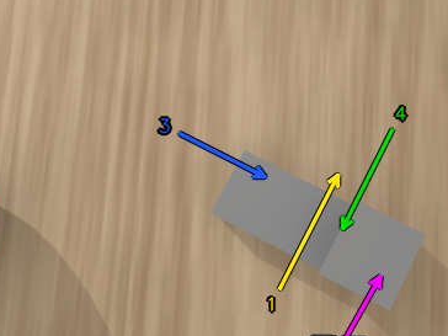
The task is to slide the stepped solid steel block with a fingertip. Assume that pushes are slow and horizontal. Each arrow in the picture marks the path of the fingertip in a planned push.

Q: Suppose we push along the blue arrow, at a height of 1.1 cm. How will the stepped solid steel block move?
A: It slides along with almost no turn.
